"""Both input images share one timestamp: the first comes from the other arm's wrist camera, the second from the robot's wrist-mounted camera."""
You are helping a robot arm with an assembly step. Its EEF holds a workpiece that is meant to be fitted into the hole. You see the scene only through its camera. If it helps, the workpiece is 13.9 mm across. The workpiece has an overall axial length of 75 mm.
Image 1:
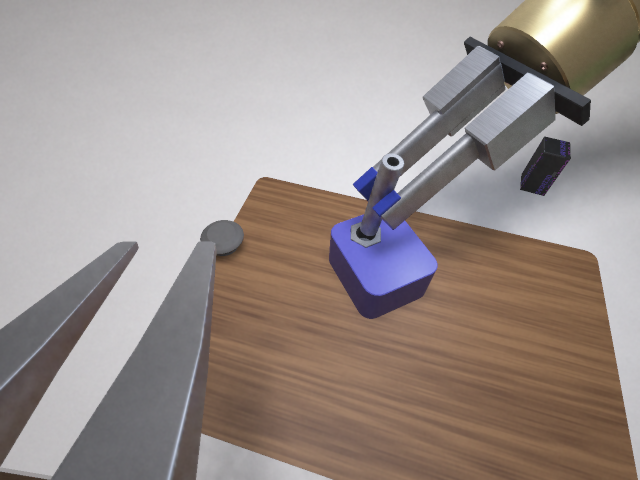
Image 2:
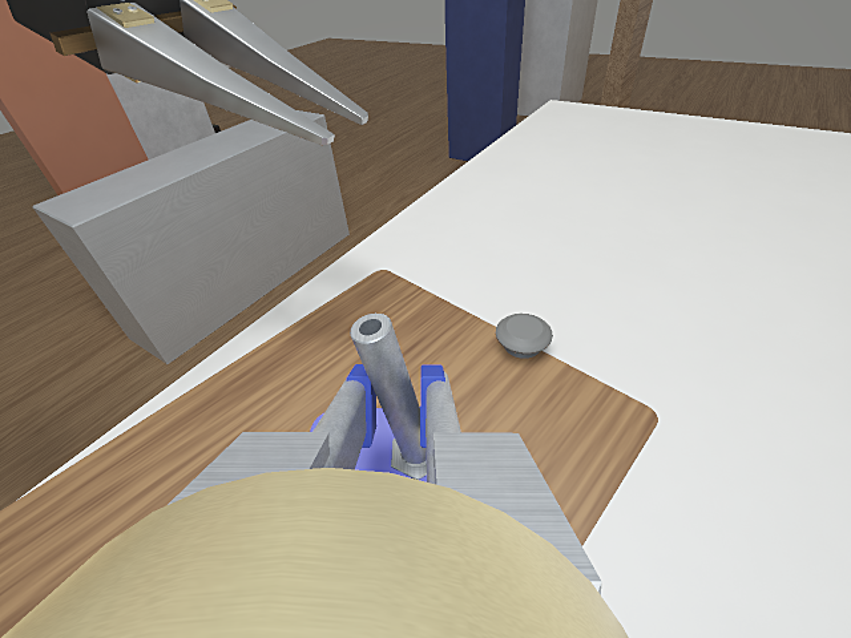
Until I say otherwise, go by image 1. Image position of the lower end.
(369, 228)
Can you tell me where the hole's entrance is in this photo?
(365, 233)
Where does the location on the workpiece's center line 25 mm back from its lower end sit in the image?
(375, 209)
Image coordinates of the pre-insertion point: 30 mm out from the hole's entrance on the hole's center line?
(371, 207)
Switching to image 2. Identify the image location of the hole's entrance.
(417, 450)
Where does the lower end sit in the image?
(417, 449)
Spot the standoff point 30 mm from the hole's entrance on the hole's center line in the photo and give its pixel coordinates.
(412, 410)
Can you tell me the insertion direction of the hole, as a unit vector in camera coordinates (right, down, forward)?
[0.06, 0.74, 0.67]
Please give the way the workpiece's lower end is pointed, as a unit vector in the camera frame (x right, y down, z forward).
[0.19, 0.73, 0.66]
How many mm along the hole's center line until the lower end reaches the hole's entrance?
4.7 mm
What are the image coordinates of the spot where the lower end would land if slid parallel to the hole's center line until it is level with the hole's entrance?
(417, 455)
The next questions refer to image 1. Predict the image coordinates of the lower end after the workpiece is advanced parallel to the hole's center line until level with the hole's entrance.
(368, 232)
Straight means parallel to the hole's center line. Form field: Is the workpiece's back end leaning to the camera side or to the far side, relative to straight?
The back end leans 5° to the camera side.
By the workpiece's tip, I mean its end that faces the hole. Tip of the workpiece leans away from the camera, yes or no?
Yes
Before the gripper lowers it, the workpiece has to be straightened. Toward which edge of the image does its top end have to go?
Left
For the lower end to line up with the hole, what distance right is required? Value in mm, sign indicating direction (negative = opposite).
-1.6
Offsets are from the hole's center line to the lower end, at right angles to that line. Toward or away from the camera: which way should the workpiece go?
Toward the camera
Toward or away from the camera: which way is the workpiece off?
Away from the camera
